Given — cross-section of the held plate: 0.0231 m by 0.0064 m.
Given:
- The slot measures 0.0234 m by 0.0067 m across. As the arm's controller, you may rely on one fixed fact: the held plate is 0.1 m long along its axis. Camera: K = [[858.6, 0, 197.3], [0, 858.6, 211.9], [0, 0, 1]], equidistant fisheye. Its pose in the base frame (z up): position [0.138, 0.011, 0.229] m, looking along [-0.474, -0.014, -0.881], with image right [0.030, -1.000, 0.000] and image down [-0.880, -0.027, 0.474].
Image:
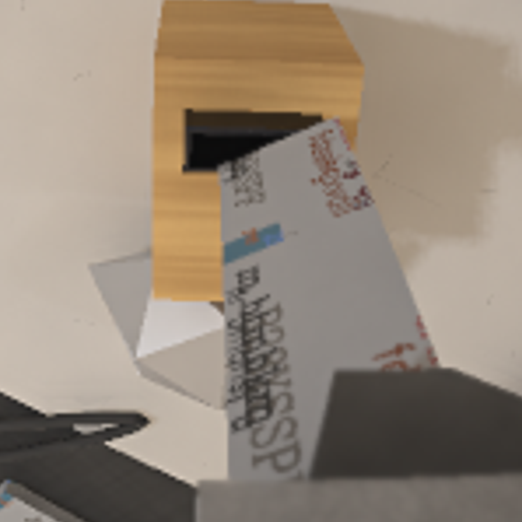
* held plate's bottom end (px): [284, 156]
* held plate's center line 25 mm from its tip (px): [298, 215]
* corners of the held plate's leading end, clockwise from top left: [219, 166], [337, 115], [350, 146], [233, 196]
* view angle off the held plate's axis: 22.0°
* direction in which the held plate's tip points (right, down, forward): [0.01, -0.42, 0.91]
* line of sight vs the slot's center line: 24.6°
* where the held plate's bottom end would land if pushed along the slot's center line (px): [284, 153]
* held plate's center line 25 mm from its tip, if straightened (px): [299, 223]

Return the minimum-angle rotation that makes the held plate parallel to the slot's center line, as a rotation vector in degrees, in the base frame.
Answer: [1, -3, 0]

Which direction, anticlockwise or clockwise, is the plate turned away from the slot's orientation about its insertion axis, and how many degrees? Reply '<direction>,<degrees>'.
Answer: anticlockwise,27.2

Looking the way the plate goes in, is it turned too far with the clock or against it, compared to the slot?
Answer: Against it

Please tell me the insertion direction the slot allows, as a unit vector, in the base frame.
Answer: [0.00, 0.00, -1.00]

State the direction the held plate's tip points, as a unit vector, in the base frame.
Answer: [-0.05, -0.01, -1.00]

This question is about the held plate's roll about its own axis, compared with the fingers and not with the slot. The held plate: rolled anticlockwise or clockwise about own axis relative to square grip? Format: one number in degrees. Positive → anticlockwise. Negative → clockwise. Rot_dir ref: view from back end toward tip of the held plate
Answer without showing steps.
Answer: 27.2

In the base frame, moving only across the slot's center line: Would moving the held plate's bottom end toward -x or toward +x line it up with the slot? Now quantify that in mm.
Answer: 0.1 mm -x

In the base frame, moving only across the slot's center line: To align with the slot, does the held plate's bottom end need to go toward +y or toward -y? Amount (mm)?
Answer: 5.4 mm +y

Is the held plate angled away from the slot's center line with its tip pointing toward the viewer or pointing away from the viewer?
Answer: away

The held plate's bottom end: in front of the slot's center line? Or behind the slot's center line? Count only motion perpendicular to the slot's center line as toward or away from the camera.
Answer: behind

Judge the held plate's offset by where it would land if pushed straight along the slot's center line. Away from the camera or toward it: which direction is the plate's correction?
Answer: Toward the camera.
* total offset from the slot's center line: 5.4 mm
